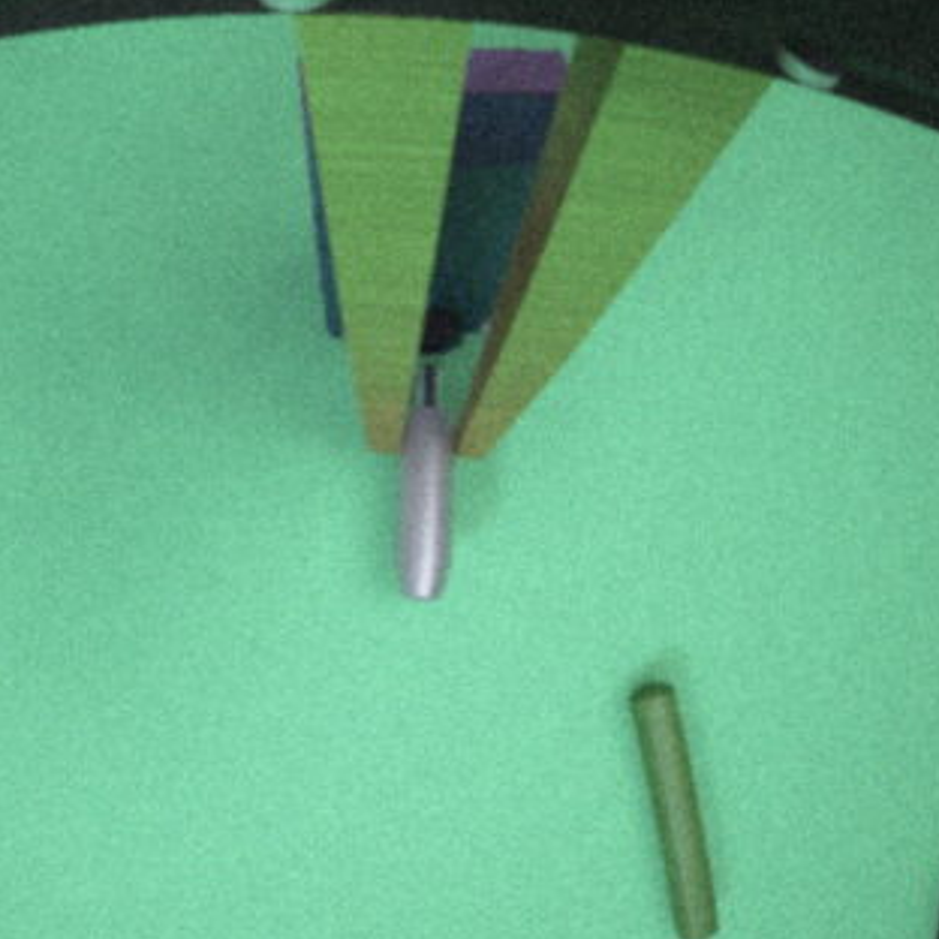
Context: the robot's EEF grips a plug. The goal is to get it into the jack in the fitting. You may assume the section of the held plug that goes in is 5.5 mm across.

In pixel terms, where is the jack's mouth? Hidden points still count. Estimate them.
x=433, y=347

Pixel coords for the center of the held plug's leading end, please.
x=429, y=367

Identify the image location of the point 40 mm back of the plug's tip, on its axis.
x=423, y=559

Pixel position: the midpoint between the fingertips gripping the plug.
x=426, y=447

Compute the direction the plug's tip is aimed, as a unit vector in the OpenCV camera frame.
[0.06, -0.96, 0.27]

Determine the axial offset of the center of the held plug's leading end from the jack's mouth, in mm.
4.7 mm

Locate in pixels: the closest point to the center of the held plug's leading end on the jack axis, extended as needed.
x=436, y=368

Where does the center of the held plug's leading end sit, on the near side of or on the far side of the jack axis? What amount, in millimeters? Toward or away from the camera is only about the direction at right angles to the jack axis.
Near side, 0.9 mm

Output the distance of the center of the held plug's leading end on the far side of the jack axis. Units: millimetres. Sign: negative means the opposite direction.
-0.9

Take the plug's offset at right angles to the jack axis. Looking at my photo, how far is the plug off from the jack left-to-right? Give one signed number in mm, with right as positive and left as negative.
-1.4 mm

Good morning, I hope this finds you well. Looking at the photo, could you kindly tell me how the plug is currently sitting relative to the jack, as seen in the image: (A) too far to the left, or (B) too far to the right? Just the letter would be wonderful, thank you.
A

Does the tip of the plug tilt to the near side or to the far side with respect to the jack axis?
Far side

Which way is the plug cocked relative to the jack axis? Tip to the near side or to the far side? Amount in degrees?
Far side, 8.4 deg

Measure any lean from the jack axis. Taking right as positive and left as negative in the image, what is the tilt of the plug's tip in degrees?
7.7°

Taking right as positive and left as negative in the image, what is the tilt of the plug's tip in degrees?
7.7°
